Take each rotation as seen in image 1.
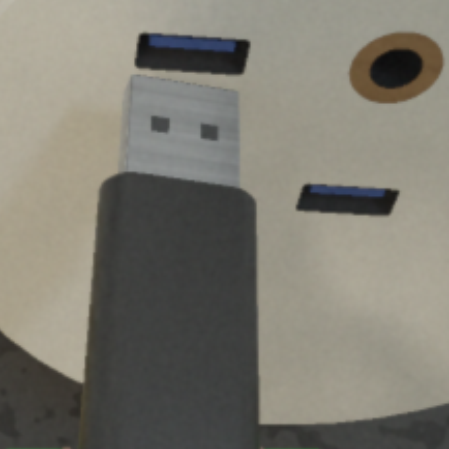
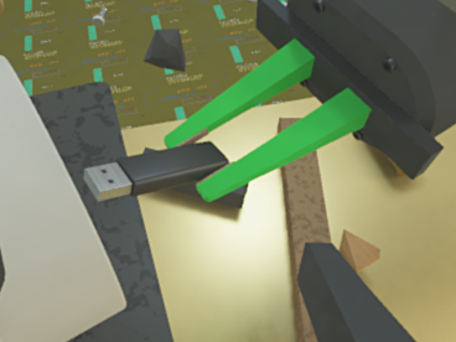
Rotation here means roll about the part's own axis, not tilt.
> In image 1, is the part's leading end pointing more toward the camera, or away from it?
away
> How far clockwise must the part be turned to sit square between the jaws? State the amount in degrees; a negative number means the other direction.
-11
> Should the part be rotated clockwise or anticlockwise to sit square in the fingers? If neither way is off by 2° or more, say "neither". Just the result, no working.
anticlockwise
